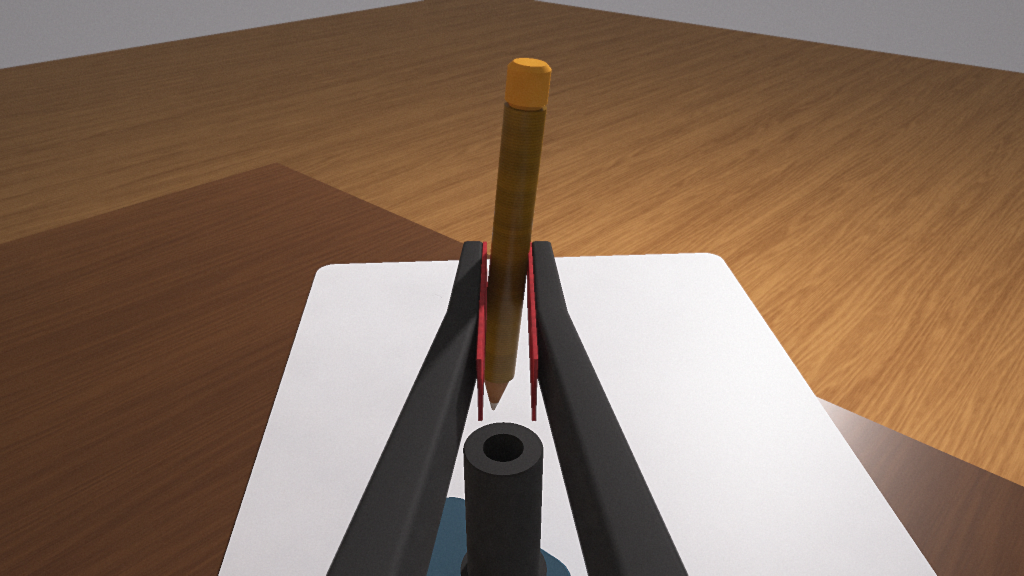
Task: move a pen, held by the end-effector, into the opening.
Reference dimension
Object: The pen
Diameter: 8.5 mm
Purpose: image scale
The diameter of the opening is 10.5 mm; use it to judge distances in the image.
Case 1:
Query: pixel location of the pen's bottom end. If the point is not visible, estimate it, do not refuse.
(493, 409)
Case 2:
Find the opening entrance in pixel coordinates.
(503, 447)
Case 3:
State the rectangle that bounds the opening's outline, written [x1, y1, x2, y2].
[482, 433, 523, 461]
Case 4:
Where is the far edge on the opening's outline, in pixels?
(503, 433)
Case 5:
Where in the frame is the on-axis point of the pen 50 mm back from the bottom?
(512, 226)
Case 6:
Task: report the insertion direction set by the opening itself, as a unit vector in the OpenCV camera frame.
[0.00, 0.87, 0.49]
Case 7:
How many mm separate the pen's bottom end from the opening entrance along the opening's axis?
11.9 mm
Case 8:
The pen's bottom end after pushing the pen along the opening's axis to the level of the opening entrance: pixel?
(493, 445)
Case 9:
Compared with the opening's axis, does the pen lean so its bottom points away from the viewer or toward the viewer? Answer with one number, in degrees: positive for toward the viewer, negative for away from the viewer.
0
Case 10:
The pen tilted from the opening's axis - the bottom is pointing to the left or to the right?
left
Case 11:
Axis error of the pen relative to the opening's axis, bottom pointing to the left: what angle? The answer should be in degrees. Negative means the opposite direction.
5
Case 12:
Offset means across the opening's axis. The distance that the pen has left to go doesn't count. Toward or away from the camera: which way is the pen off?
Away from the camera
